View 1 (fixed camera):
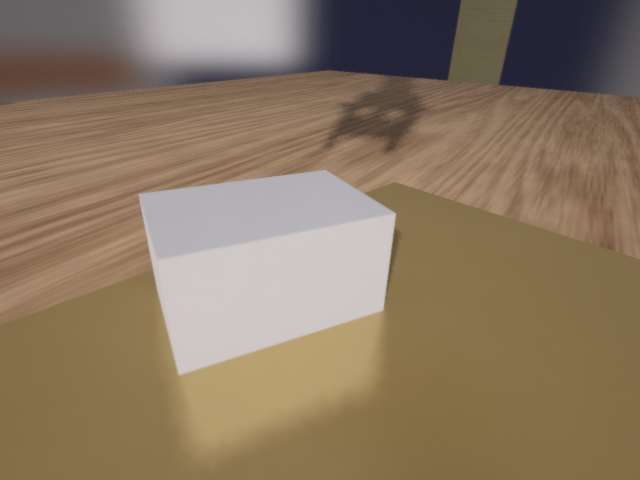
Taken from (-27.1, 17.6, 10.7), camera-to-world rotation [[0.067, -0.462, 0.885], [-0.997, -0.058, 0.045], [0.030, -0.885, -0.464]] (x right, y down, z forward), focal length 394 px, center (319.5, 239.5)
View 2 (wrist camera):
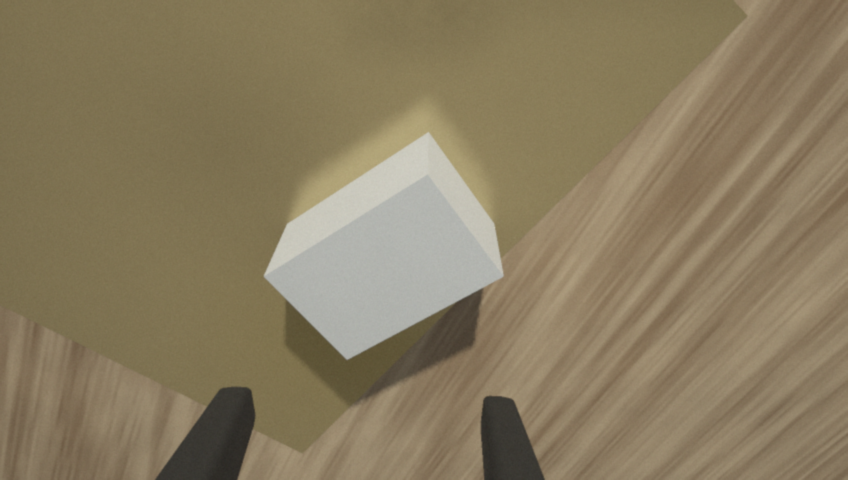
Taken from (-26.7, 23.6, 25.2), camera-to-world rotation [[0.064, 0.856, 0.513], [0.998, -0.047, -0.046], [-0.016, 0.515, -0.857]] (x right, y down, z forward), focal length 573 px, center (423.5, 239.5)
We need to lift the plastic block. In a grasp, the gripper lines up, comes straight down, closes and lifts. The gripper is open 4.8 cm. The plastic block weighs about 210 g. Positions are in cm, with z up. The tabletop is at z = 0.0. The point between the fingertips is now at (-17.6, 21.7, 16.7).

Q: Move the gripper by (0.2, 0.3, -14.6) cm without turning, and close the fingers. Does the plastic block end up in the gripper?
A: No.
